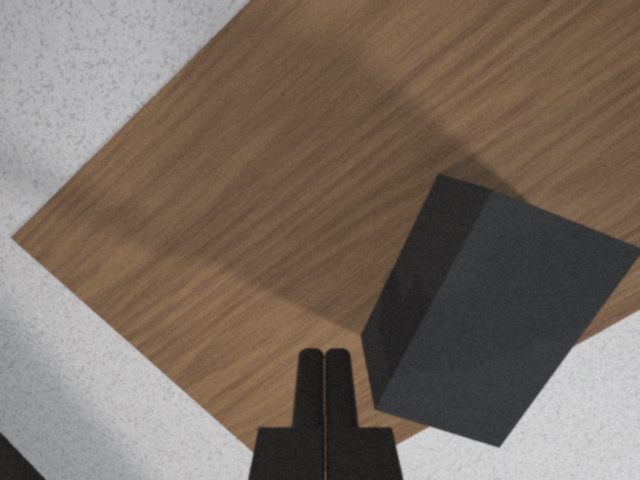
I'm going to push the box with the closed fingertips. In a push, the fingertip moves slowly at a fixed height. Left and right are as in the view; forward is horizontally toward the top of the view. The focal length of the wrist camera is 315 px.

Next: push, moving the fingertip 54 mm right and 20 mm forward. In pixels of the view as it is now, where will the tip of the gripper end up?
(435, 321)

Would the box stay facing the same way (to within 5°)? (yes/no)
no

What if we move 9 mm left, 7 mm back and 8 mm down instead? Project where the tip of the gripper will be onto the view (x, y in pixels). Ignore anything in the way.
(308, 356)
